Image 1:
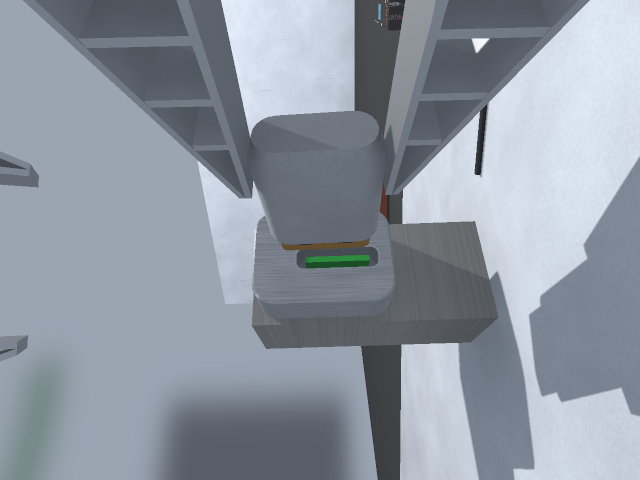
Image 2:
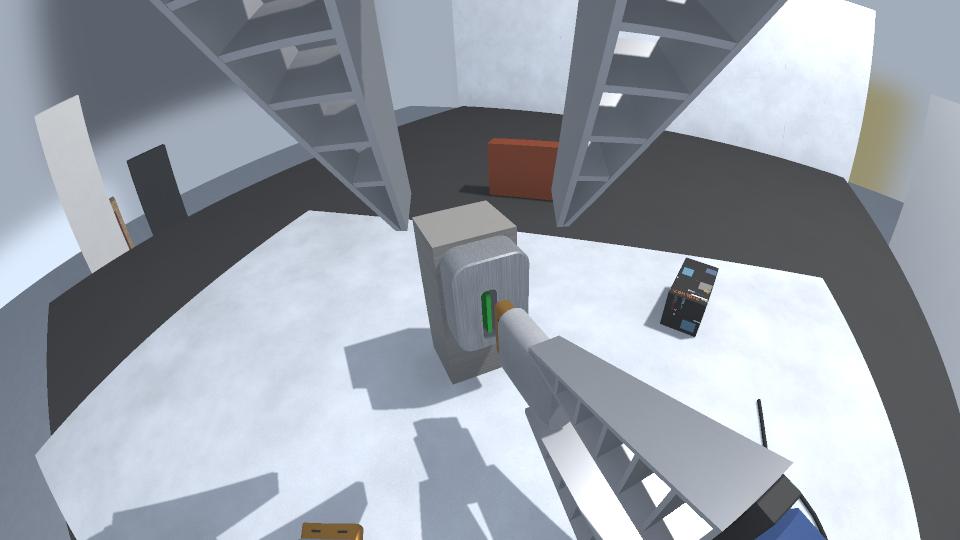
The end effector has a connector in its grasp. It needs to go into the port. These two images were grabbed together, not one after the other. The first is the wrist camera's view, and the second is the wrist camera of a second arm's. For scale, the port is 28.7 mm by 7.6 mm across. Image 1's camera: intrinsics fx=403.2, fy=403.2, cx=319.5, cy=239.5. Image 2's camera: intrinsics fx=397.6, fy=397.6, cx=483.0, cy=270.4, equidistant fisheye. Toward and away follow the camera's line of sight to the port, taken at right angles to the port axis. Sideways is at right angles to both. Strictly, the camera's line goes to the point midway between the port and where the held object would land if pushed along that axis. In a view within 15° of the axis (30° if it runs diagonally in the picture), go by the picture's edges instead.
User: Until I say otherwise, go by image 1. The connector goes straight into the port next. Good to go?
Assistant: Not yet. Shift the connector 4 mm to the right. Then push it straight in.
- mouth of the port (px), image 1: (337, 257)
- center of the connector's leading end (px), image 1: (325, 239)
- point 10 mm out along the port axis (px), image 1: (337, 244)
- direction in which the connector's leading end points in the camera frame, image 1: [0.06, 0.49, 0.87]
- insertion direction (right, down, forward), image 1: [0.04, 0.48, 0.88]
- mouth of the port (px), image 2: (490, 315)
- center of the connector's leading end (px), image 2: (502, 327)
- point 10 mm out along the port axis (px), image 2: (499, 328)
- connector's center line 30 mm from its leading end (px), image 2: (538, 372)
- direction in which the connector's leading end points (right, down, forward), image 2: [-0.41, -0.47, 0.79]
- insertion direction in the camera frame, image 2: [-0.40, -0.49, 0.77]
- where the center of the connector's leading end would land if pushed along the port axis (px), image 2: (489, 309)
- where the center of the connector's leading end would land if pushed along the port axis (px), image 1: (326, 258)
